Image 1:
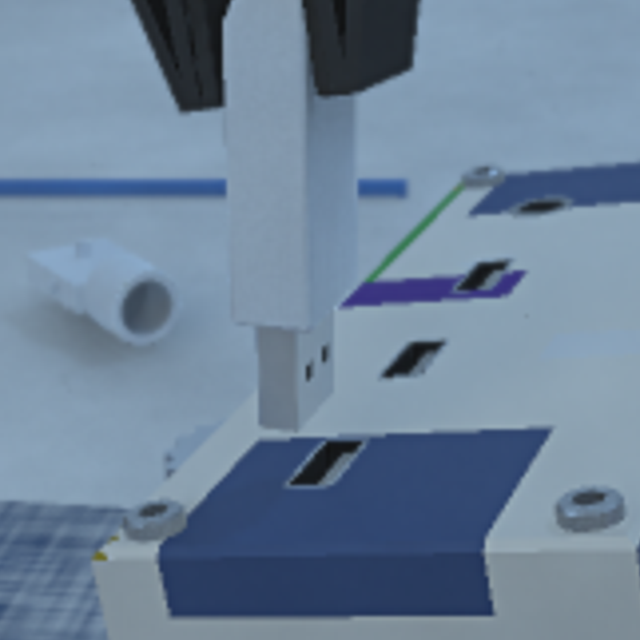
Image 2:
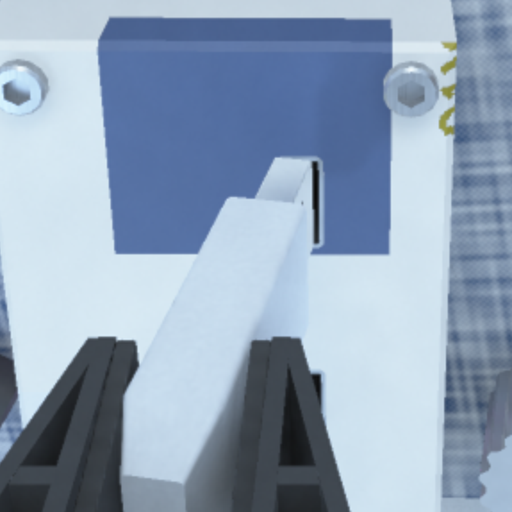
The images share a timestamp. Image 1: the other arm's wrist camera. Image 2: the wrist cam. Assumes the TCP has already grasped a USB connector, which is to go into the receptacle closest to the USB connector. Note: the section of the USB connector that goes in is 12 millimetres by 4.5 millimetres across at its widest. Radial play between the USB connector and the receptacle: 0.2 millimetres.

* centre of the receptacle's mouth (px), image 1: [327, 462]
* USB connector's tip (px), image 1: [297, 409]
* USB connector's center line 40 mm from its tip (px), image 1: [290, 45]
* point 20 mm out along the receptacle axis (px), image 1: [294, 292]
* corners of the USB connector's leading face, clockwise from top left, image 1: [296, 387], [335, 391], [298, 433], [258, 428]
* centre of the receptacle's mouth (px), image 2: [300, 203]
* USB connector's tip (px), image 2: [294, 202]
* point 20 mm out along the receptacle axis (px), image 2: [290, 300]
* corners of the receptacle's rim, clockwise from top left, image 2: [280, 160], [318, 160], [319, 244], [282, 244]
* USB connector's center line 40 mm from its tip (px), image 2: [190, 442]
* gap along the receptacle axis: 8.5 mm
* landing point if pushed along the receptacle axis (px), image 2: [298, 164]
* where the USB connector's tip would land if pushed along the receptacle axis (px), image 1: [311, 482]
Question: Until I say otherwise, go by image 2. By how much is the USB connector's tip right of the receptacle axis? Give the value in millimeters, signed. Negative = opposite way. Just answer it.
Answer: -0.7
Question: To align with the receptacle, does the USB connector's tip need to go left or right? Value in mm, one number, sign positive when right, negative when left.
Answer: +0.7
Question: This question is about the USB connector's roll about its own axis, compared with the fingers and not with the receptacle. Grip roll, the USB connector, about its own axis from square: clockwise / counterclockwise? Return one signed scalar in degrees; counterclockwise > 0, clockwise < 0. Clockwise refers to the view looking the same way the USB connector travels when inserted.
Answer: 0.0
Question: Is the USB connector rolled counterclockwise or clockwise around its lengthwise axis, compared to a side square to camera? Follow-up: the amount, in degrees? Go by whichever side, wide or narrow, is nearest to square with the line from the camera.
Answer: counterclockwise, 21.2 degrees
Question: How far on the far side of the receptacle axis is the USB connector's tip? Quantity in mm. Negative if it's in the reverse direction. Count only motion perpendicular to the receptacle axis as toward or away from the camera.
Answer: -5.5
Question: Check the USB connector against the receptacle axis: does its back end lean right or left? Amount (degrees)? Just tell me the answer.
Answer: left, 10.0 degrees
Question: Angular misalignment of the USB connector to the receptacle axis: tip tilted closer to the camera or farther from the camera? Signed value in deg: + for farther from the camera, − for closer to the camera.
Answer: -1.1
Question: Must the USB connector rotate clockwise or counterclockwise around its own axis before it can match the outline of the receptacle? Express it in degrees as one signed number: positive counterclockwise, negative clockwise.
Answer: -0.3
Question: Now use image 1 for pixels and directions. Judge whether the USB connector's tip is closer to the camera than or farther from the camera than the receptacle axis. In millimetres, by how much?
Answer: closer, 5.1 mm
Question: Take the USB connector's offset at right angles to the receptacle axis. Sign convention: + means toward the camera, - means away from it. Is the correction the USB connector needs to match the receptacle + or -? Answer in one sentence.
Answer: The correction is -.
